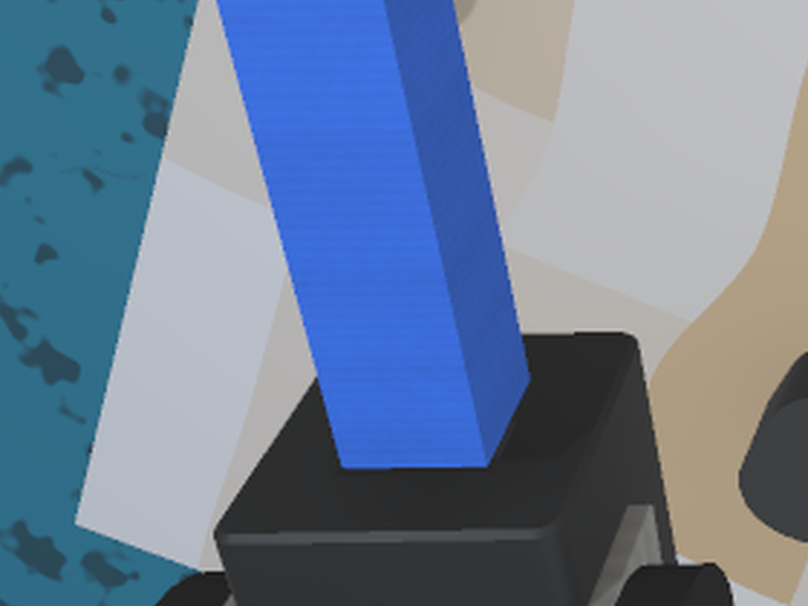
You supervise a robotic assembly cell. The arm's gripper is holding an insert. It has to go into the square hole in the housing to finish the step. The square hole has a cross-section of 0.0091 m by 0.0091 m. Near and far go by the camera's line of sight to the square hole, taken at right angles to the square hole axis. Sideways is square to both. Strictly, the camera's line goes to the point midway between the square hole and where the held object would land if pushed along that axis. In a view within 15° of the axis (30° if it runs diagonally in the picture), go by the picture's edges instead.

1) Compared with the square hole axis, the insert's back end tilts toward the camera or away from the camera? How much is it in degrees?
0 degrees

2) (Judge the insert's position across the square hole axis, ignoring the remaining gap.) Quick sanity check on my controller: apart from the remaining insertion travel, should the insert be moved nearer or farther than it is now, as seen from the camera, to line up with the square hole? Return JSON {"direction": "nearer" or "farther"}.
{"direction": "farther"}

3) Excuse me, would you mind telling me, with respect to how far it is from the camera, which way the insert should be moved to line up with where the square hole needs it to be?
Farther from the camera

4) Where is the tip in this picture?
(440, 425)

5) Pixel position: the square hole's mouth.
(439, 425)

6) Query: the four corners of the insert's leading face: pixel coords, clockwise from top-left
(395, 384), (530, 382), (488, 470), (343, 471)

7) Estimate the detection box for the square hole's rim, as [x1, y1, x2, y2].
[333, 377, 538, 475]

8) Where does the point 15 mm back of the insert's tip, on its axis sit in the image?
(386, 197)

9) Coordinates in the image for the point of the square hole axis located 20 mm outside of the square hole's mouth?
(366, 127)

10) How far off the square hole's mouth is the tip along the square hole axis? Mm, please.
2.6 mm

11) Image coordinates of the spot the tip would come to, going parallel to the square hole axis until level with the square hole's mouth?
(449, 462)
